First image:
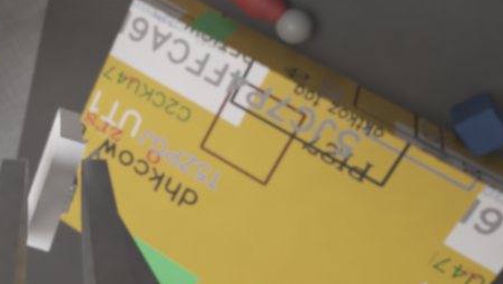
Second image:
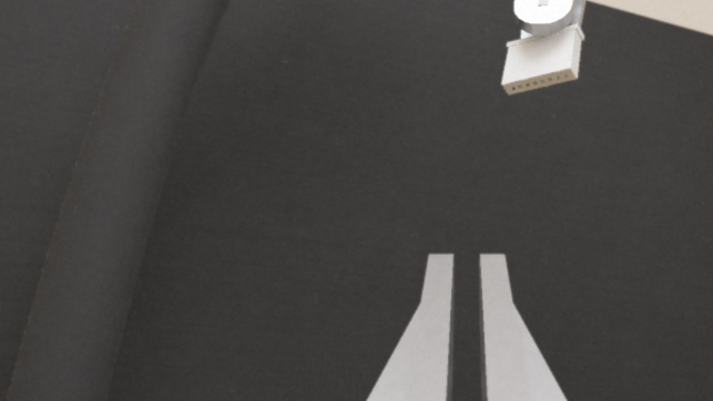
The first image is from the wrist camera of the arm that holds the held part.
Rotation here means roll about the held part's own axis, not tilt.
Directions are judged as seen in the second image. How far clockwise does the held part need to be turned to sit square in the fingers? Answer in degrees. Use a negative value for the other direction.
+18

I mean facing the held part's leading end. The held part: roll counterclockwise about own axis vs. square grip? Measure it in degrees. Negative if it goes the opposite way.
+18

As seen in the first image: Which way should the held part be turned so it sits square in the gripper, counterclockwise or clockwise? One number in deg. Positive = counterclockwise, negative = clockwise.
+18

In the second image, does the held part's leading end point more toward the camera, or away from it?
toward

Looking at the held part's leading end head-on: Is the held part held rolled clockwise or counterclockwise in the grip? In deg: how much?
18 degrees counterclockwise
